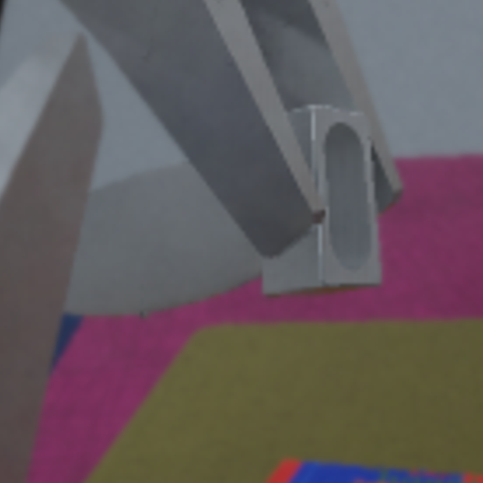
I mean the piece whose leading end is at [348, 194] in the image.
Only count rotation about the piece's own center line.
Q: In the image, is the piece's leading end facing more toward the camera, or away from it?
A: toward

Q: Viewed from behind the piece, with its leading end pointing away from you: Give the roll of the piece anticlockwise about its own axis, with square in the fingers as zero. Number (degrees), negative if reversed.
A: 12
